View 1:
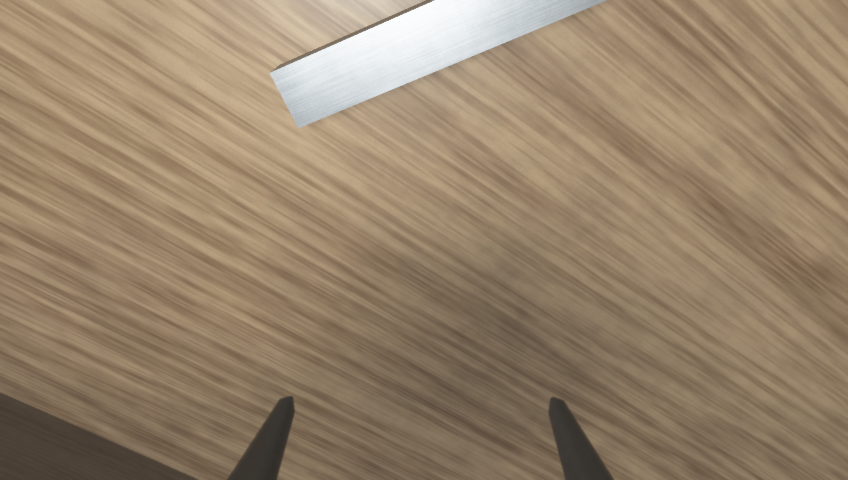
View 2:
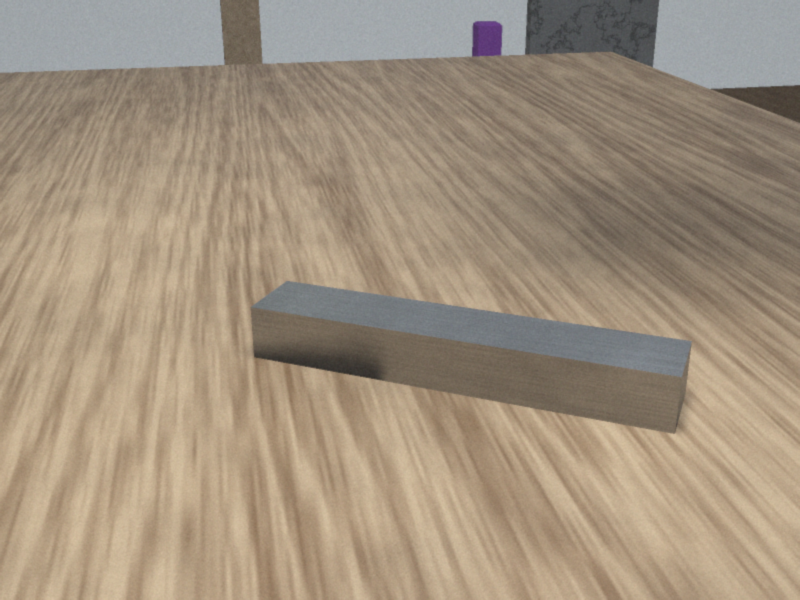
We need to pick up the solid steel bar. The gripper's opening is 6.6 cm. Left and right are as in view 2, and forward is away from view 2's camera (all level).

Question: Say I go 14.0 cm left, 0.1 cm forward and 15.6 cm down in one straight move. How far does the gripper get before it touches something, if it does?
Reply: All the way
